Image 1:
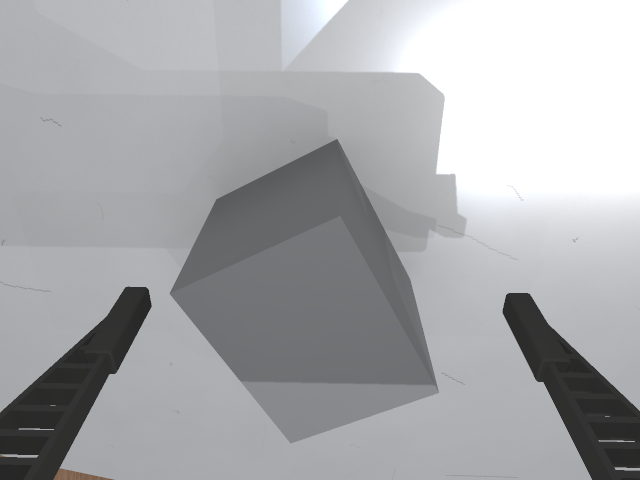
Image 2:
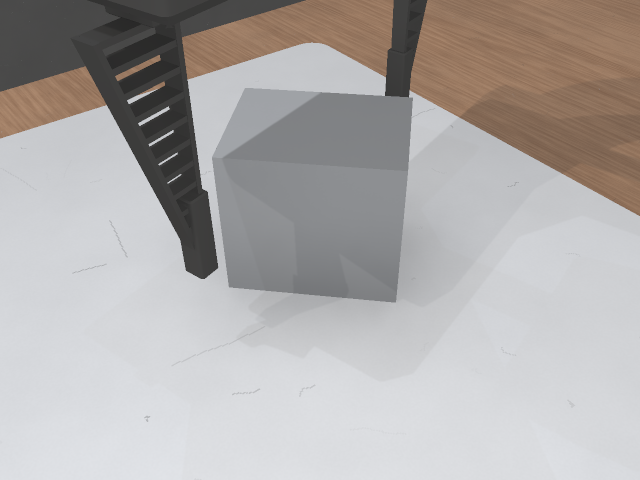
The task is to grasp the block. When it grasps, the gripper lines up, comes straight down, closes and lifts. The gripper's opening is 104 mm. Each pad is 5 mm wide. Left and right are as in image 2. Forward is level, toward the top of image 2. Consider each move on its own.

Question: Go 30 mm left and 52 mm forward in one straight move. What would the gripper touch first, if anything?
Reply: Nothing

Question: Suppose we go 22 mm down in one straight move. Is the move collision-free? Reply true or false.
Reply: true

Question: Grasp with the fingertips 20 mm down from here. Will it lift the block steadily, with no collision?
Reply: Yes.

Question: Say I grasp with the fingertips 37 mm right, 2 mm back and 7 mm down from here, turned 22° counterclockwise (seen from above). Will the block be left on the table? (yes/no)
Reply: yes

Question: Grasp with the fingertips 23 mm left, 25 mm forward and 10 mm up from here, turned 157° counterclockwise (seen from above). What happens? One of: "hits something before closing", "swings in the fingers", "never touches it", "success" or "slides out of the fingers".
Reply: slides out of the fingers

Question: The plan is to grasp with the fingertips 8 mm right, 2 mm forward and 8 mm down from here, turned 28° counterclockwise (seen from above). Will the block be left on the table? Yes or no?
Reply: No

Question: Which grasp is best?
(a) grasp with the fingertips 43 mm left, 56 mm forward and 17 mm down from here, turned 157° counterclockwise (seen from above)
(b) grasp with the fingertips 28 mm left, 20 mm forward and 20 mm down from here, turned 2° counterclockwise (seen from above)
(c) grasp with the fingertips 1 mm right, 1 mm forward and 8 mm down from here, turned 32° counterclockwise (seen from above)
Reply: (c)

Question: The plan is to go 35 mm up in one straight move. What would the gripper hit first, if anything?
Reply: Nothing

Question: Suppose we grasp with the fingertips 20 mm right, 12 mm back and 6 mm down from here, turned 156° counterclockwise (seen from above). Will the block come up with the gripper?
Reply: No

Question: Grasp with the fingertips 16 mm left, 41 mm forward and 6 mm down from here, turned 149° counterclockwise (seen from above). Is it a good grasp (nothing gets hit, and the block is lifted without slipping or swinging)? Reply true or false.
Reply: false
